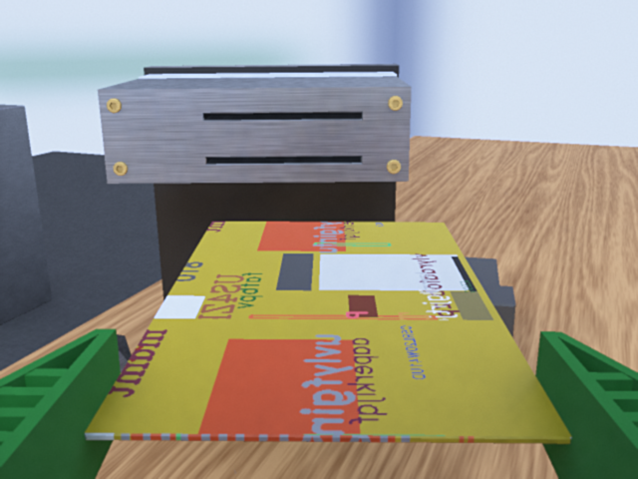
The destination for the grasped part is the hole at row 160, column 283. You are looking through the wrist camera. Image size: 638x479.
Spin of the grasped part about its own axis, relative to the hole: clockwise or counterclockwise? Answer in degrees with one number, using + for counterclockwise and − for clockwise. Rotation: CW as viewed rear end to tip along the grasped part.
-1

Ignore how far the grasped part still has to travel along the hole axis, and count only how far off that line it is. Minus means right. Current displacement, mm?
-16 mm

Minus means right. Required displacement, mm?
16 mm

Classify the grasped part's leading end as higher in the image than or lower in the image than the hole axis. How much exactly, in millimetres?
higher, 1 mm

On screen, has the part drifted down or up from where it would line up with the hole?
Up

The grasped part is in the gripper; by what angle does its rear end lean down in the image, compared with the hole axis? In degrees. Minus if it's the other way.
0

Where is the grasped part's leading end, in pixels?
(327, 223)

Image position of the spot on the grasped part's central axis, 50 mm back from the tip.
(327, 309)

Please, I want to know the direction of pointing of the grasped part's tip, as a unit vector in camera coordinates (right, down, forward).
[0.01, -0.30, 0.95]

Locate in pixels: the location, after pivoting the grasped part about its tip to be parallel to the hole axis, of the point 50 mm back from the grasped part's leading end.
(328, 309)

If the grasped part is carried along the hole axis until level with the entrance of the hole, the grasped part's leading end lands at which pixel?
(327, 156)
